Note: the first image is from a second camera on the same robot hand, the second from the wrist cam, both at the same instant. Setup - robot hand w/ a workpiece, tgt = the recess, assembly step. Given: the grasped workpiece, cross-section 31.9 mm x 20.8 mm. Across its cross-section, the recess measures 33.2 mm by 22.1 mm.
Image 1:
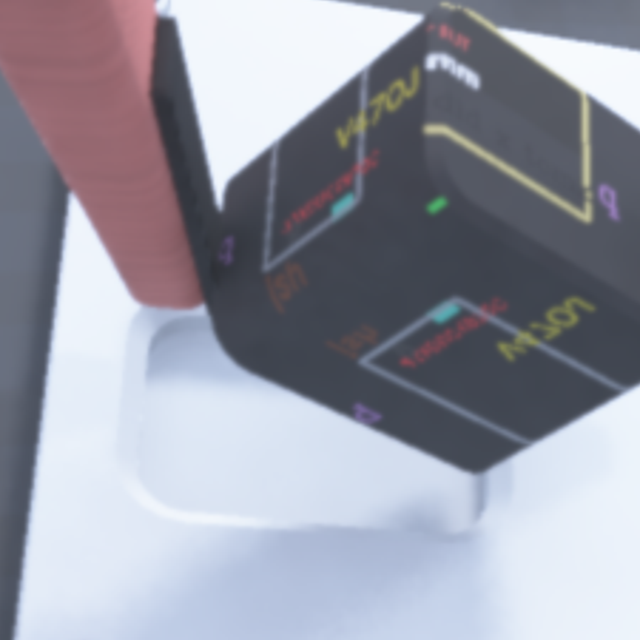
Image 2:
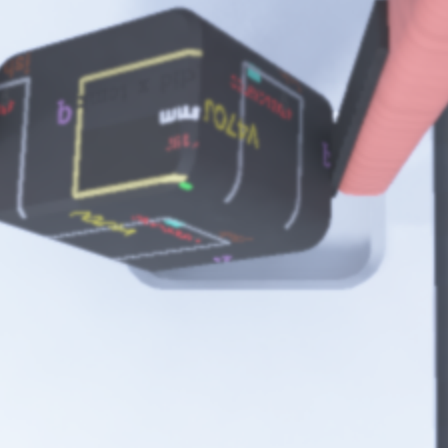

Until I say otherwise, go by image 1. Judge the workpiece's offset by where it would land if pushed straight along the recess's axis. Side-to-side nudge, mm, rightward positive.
-1.6 mm

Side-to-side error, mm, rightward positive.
1.6 mm

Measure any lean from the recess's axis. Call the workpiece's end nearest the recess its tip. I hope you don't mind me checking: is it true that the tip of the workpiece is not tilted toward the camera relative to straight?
No

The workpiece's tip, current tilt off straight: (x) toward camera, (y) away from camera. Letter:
x

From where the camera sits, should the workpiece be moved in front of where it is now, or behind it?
in front

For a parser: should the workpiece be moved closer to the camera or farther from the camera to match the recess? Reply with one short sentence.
It should be moved closer to the camera.

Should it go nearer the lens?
Yes

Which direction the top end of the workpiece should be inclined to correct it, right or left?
It should be inclined to the left.

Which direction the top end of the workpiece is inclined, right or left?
It is inclined to the right.

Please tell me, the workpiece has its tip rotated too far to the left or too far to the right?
Too far to the left.
